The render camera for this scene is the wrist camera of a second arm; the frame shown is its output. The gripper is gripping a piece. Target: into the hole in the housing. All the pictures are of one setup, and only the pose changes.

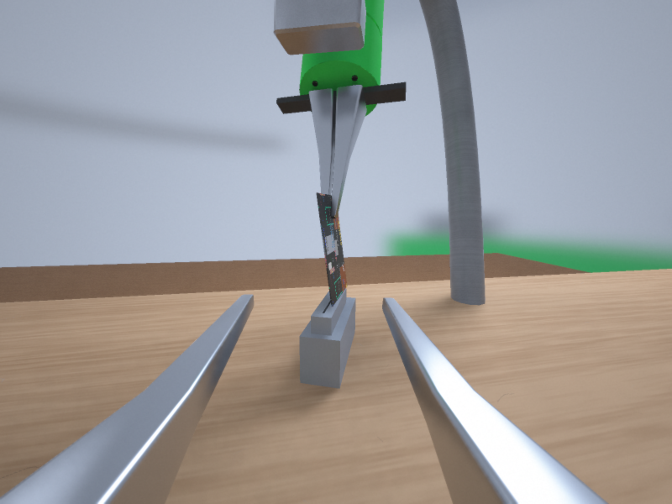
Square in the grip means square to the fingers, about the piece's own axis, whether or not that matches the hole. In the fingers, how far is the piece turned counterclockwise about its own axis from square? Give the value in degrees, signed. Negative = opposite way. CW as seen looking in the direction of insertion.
0
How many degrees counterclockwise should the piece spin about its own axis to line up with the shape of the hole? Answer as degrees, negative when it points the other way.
3
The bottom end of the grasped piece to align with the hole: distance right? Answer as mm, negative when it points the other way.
-7.7
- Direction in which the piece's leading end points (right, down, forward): [0.13, 0.98, 0.14]

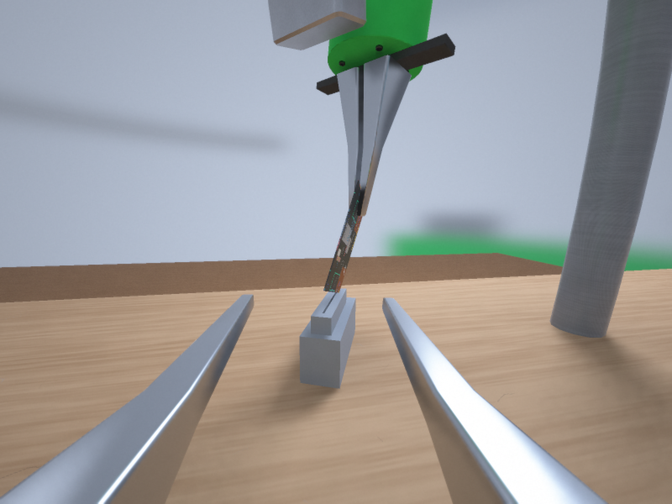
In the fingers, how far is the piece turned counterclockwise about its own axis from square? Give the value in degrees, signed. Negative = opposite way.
28
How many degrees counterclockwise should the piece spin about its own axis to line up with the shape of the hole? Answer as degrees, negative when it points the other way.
4
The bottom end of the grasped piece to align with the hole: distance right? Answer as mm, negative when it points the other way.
-0.8
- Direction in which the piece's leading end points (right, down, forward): [-0.30, 0.95, -0.11]

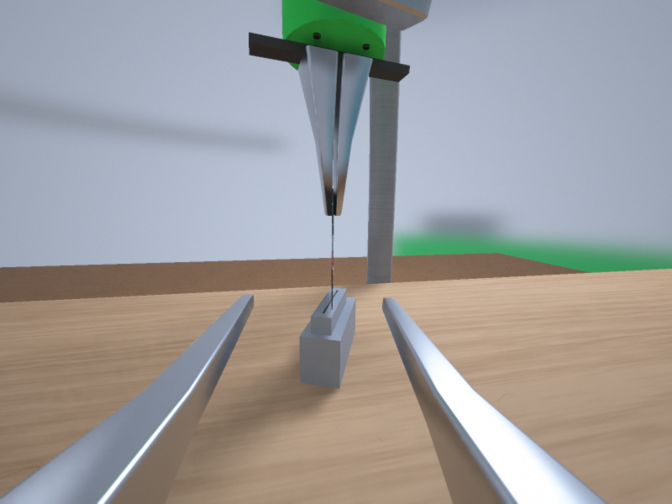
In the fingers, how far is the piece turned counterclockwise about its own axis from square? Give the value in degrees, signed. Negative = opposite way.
-18
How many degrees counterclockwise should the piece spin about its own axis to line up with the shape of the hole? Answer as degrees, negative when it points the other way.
-11
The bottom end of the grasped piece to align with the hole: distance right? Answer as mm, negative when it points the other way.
-1.0
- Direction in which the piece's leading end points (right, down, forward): [-0.01, 0.99, 0.17]

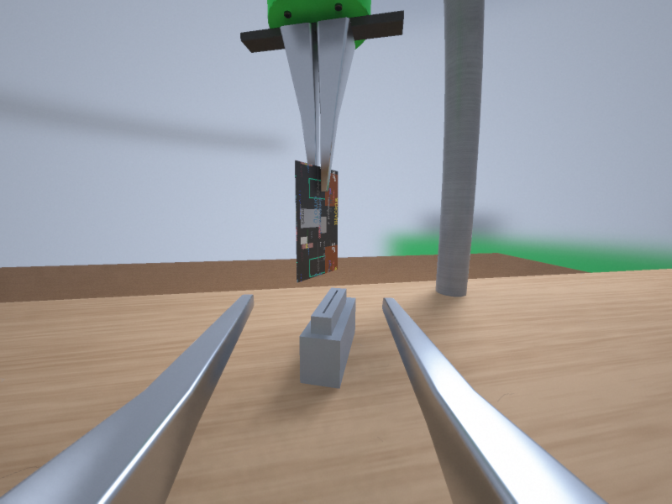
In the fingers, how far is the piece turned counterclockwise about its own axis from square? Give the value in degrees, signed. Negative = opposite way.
-21
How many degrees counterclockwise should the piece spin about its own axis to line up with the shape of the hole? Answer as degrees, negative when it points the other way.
21
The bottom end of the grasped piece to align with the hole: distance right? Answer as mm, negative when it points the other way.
9.9
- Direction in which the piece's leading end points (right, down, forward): [-0.01, 0.99, 0.15]

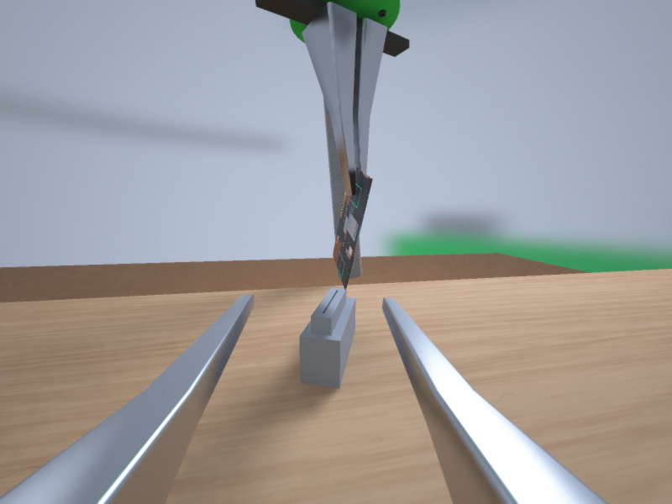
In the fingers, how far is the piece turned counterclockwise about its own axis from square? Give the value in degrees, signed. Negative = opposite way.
-25
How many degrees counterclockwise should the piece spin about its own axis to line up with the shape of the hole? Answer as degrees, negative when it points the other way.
-24
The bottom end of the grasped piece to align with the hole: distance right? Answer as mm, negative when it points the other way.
-6.0
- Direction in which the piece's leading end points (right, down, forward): [-0.18, 0.87, 0.45]

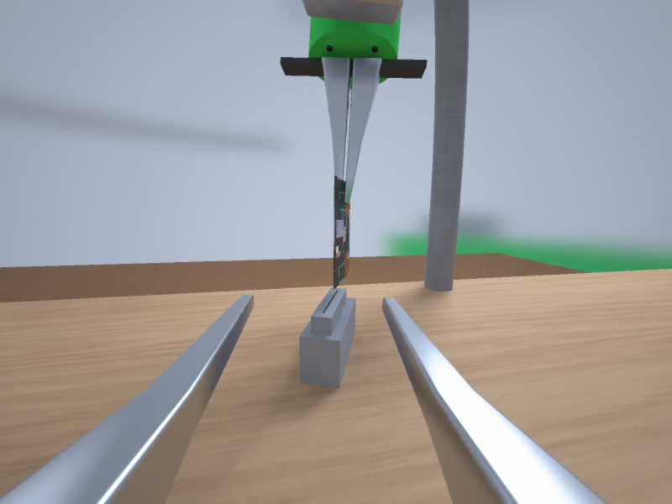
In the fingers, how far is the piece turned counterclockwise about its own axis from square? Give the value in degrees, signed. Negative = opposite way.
-10
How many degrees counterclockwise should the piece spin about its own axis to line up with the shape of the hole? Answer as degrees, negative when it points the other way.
4
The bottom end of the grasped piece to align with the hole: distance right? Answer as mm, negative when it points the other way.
-9.2
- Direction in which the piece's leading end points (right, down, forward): [-0.01, 0.99, 0.14]

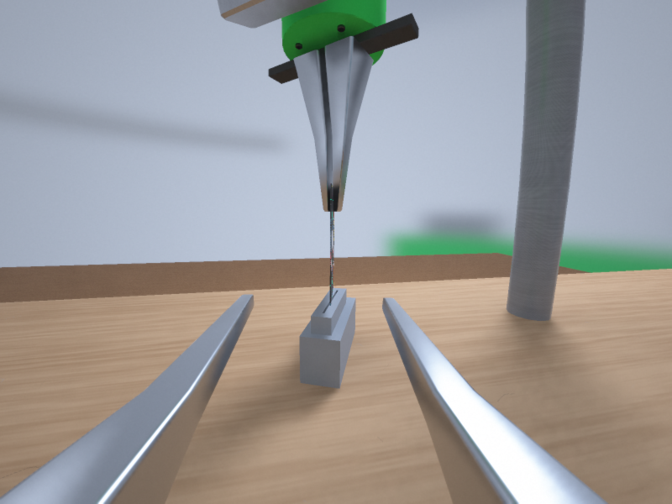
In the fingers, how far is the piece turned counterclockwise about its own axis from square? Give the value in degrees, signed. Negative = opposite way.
30
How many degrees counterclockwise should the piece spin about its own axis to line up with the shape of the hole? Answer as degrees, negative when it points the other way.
-10
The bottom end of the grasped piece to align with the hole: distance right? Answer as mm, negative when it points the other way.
-0.7
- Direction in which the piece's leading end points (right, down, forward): [-0.01, 0.99, 0.17]

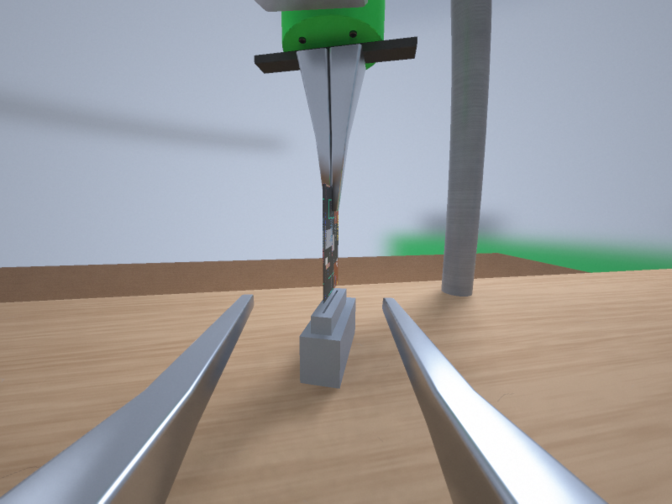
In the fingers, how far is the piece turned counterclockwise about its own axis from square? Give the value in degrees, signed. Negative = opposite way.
0
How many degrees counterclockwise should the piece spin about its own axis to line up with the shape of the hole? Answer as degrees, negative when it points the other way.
0
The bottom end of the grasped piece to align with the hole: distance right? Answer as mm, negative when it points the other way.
0.0
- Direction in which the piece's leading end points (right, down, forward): [-0.01, 0.99, 0.17]
